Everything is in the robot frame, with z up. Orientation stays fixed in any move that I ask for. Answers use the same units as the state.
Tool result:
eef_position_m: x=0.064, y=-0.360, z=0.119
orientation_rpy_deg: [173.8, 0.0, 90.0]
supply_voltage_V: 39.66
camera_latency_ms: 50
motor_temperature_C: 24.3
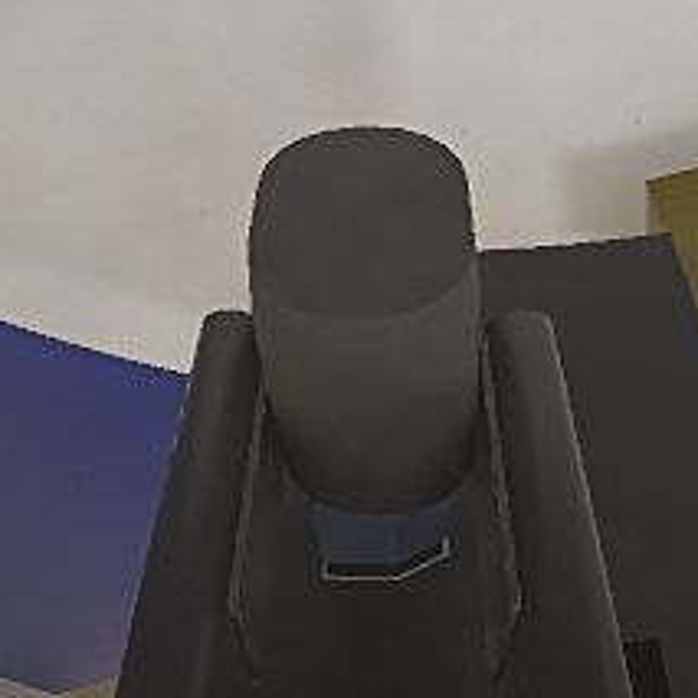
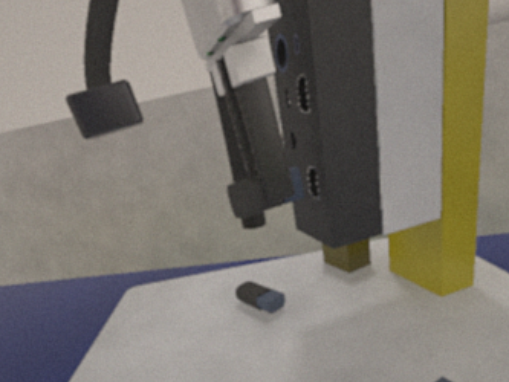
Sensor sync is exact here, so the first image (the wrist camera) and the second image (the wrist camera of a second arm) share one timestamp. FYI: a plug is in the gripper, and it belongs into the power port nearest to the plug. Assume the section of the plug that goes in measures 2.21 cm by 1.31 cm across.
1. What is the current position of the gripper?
x=0.064, y=-0.360, z=0.119
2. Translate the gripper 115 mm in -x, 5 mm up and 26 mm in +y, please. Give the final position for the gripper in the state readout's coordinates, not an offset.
x=-0.051, y=-0.334, z=0.124
